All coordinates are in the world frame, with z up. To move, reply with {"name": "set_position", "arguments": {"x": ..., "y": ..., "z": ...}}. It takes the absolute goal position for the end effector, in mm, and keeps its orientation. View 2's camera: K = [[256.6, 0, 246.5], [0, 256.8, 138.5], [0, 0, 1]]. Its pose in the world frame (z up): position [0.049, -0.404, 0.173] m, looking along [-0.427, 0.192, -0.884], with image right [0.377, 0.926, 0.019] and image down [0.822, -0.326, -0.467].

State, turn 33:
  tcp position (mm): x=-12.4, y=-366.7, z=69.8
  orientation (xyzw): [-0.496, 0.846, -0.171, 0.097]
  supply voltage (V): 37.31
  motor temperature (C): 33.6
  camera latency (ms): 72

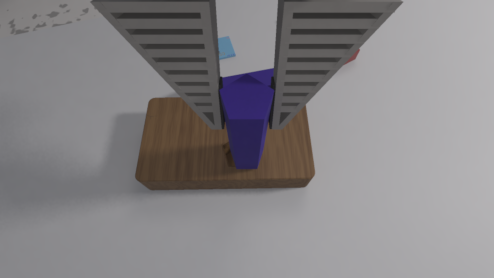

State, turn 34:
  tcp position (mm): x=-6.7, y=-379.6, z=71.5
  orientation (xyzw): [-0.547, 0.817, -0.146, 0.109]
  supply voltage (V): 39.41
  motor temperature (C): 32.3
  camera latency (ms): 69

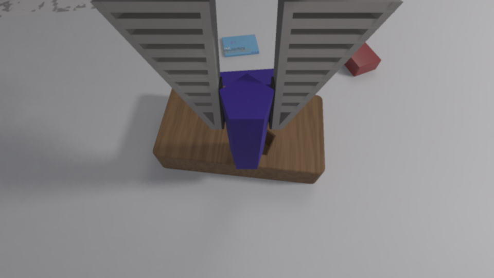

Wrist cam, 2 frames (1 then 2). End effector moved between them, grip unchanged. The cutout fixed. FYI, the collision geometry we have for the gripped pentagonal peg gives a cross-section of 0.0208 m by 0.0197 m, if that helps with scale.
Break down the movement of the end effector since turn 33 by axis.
x=5.7, y=-12.9, z=1.7

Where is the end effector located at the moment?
x=-6.7, y=-379.6, z=71.5

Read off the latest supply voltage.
39.41 V

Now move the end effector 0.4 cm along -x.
{"name": "set_position", "arguments": {"x": -10.7, "y": -379.6, "z": 71.5}}
